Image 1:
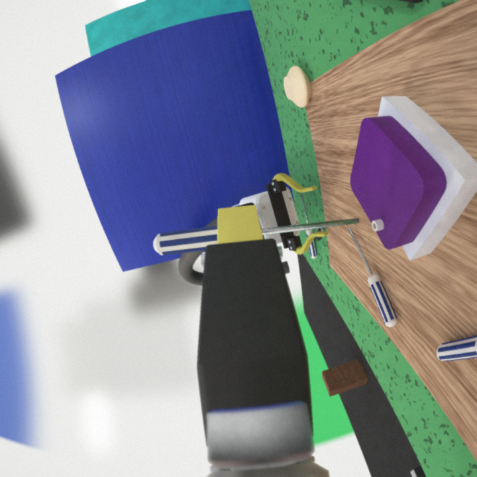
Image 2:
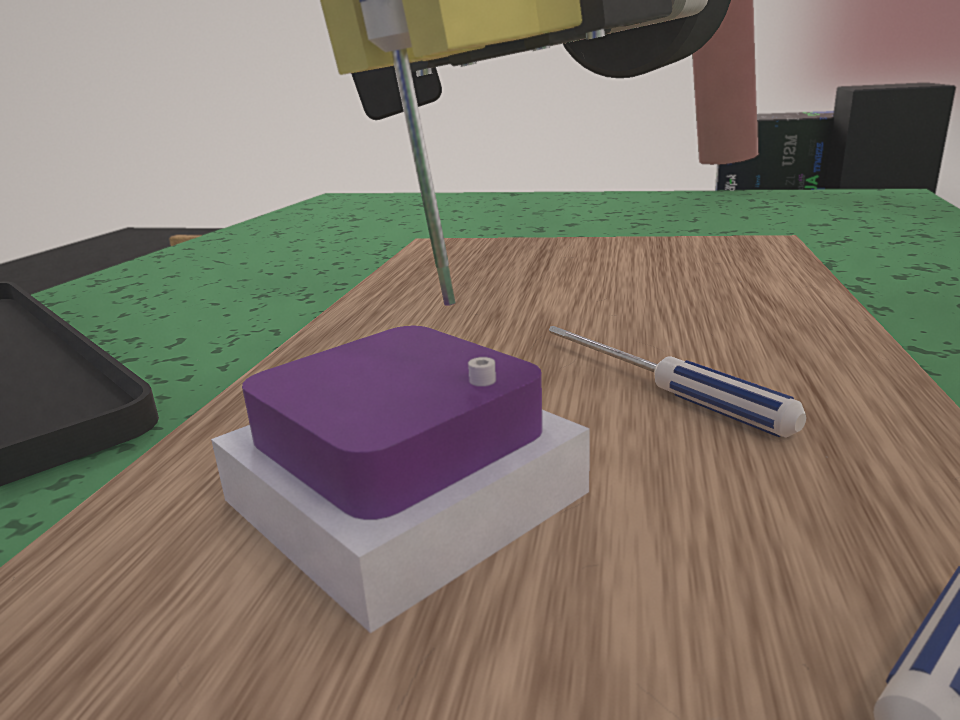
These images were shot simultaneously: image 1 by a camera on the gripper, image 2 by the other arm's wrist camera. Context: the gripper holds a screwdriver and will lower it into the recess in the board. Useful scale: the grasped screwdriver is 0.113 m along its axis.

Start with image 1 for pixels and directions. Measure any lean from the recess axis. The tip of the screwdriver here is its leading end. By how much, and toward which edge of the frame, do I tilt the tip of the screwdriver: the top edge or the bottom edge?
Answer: 7.1° toward the top edge
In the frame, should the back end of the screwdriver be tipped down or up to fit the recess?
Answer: down
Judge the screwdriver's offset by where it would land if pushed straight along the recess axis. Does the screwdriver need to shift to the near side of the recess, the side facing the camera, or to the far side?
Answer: far
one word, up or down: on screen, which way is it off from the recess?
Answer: up
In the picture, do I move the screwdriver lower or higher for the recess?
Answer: Move it lower in the picture.
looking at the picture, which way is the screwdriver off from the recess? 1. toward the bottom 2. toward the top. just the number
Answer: 2
